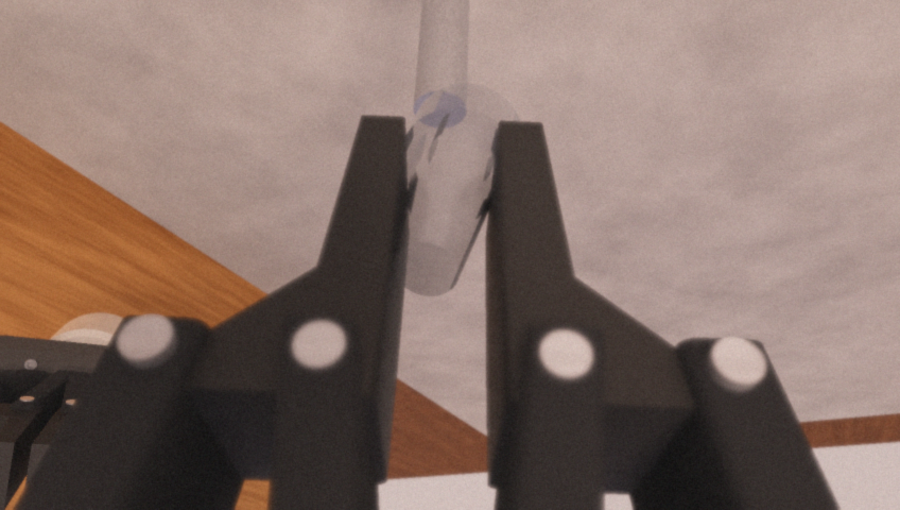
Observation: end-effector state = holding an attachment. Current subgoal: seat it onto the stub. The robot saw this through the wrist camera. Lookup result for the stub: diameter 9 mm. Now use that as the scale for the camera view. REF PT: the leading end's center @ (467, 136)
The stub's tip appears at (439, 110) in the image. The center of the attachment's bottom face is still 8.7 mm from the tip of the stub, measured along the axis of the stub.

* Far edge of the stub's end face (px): (439, 128)
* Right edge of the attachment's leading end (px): (523, 142)
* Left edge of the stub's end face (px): (413, 109)
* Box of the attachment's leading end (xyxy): [413, 83, 523, 185]
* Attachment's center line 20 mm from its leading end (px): (448, 198)
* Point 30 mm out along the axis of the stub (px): (431, 264)
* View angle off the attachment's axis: 25 degrees
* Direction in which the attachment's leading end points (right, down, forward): [0.15, -0.56, 0.82]
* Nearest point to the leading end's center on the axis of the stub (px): (437, 150)
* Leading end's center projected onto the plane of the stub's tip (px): (468, 95)
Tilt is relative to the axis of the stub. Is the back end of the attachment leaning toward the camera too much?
Yes
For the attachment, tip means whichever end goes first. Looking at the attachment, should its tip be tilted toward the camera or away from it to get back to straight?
toward
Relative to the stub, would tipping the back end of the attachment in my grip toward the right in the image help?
Yes
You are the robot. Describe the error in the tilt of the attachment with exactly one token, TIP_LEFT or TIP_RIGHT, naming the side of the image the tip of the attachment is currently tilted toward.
TIP_RIGHT
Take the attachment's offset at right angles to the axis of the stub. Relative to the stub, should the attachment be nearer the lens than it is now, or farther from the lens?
Farther
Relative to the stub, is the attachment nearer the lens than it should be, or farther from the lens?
Nearer
